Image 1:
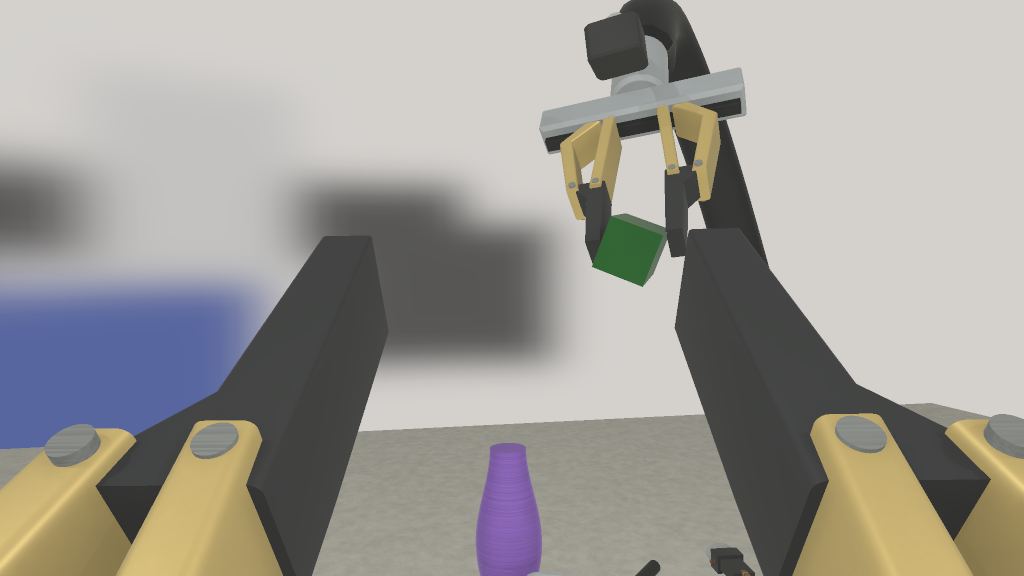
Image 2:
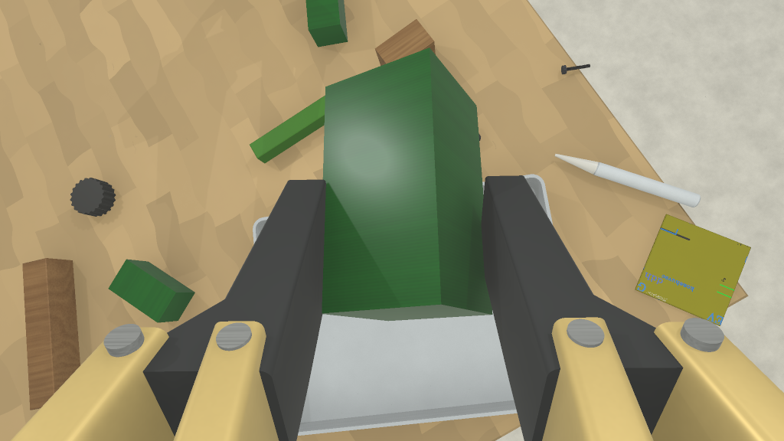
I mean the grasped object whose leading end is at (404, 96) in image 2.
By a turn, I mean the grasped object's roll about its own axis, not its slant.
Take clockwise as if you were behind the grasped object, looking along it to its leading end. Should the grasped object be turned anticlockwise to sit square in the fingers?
no
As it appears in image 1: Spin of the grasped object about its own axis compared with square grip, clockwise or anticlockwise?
clockwise
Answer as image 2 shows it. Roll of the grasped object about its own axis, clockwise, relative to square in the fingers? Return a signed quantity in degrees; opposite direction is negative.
-29
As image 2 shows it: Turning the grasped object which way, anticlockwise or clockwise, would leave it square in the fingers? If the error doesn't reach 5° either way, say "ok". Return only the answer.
clockwise
